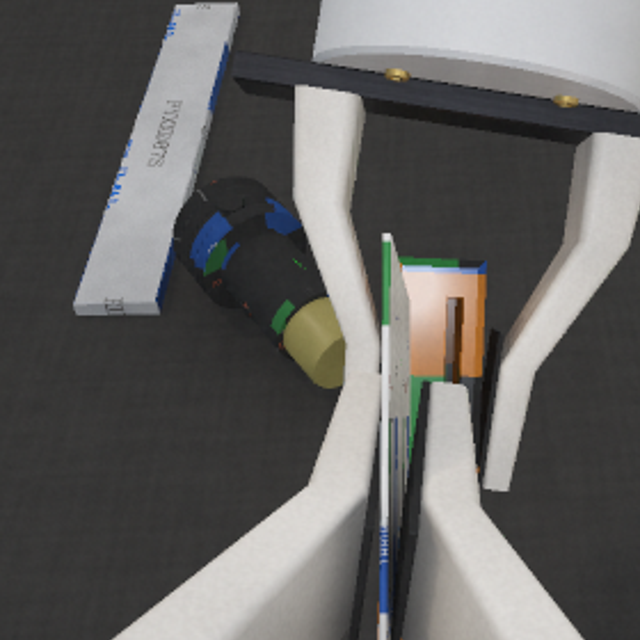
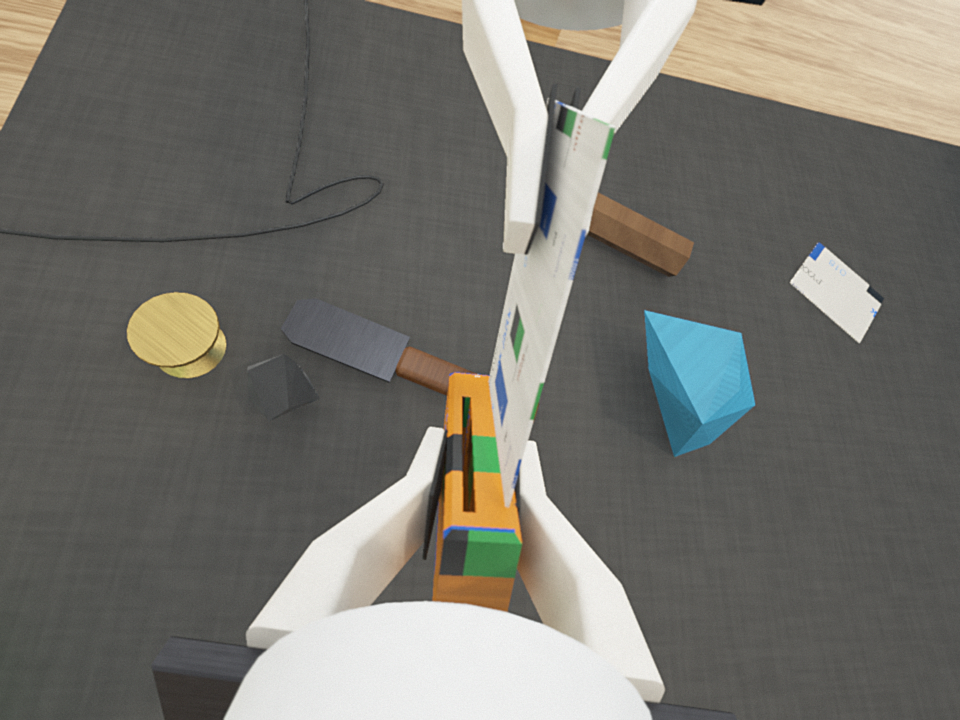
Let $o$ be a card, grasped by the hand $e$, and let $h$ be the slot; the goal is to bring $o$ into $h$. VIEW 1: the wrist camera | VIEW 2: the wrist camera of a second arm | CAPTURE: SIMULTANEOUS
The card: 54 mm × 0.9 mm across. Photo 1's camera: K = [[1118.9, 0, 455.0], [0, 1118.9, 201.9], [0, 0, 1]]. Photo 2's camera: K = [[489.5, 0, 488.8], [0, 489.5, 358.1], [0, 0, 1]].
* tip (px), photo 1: (407, 444)
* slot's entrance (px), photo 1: (449, 443)
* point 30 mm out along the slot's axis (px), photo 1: (456, 468)
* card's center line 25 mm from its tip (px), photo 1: (402, 449)
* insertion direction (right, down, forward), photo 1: [-0.04, 0.07, 1.00]
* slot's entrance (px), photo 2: (467, 443)
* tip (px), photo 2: (497, 434)
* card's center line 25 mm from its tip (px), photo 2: (514, 362)
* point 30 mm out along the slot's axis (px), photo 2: (480, 350)
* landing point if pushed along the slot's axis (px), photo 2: (495, 445)
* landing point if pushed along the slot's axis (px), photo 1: (407, 442)
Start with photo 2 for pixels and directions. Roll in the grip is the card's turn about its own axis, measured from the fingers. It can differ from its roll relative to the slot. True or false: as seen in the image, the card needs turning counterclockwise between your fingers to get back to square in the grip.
False
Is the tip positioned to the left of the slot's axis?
no
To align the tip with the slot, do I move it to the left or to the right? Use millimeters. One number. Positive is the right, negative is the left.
-8
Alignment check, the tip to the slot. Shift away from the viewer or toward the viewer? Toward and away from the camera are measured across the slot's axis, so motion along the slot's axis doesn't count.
toward
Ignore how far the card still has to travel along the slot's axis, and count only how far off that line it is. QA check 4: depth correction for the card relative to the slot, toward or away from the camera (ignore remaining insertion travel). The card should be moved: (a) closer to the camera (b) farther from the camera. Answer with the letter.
a
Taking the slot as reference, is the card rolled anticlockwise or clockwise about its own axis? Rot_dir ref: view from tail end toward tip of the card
anticlockwise
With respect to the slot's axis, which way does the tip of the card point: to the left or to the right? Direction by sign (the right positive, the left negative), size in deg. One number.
-3
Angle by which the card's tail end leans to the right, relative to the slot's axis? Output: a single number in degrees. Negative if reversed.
3
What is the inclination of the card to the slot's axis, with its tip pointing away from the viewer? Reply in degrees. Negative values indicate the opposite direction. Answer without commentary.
6
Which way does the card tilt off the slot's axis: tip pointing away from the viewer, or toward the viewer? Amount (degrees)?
away, 6°
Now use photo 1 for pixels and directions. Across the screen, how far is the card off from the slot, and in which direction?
8 mm to the left
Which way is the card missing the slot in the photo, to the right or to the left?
It's missing it to the left.
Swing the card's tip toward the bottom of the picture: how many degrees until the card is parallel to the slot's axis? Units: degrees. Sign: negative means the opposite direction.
-6
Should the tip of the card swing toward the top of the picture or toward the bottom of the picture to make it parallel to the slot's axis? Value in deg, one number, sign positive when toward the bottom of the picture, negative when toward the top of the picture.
-6
